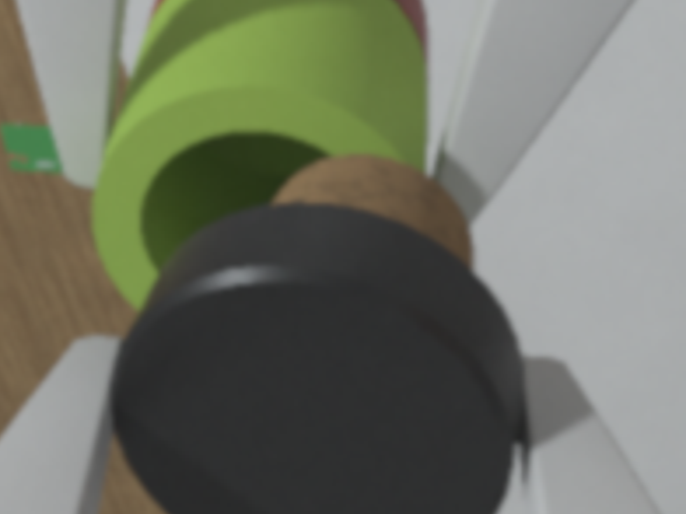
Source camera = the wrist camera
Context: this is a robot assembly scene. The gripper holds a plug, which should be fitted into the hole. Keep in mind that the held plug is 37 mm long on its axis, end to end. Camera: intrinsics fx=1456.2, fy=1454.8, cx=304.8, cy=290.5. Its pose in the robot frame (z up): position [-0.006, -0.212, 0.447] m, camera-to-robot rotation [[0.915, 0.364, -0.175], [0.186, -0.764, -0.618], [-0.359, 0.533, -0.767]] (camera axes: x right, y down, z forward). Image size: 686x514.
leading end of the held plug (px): [369, 245]
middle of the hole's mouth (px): [258, 232]
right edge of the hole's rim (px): [377, 245]
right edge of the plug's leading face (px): [472, 265]
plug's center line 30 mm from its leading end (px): [319, 399]
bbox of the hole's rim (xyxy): [139, 130, 378, 324]
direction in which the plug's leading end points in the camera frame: [0.21, -0.57, 0.80]
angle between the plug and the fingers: 11°
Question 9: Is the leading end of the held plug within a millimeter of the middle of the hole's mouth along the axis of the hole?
no
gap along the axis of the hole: 8 mm
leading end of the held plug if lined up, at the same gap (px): [252, 271]
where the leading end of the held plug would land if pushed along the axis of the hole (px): [372, 206]
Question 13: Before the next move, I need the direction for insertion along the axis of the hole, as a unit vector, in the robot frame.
[-0.30, 0.00, -0.95]
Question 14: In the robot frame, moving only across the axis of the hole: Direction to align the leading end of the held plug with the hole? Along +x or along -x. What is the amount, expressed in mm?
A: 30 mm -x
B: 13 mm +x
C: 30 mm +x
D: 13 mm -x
D
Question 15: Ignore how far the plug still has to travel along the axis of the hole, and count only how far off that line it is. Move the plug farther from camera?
Yes
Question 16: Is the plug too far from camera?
No
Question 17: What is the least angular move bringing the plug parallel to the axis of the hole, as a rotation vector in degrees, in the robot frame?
[1, 9, 0]
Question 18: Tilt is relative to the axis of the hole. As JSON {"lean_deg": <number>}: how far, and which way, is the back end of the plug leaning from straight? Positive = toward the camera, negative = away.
{"lean_deg": 2}
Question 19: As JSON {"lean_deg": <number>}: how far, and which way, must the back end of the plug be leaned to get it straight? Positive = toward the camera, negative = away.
{"lean_deg": -2}
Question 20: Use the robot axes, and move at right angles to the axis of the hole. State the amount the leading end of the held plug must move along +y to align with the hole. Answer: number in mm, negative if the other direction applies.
-7
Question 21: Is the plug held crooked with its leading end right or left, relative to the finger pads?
right
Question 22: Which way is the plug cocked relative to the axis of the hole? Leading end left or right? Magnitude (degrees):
right, 9°
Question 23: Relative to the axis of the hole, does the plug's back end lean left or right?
left
